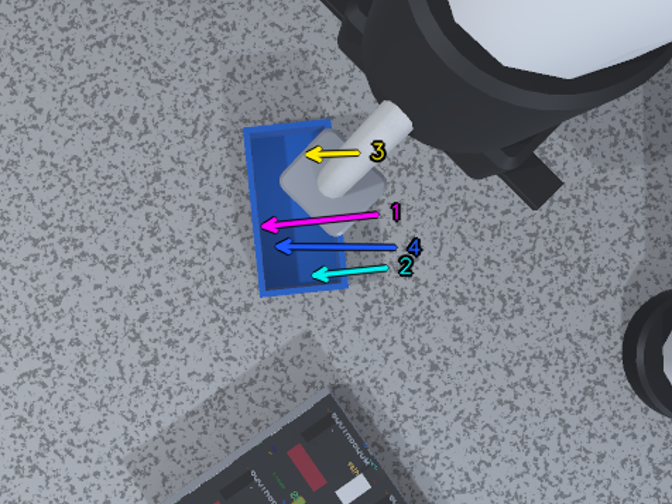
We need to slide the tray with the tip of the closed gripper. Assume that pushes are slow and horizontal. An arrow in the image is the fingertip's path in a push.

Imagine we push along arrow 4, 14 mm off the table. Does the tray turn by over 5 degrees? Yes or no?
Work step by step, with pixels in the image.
The push goes from (394, 247) to (278, 246).
In the image, it goes mostly left.
The center of mass is at (294, 209).
The push's line passes below the center of mass.
Pushing left, below the center of mass, turns it clockwise.
Answer: Yes
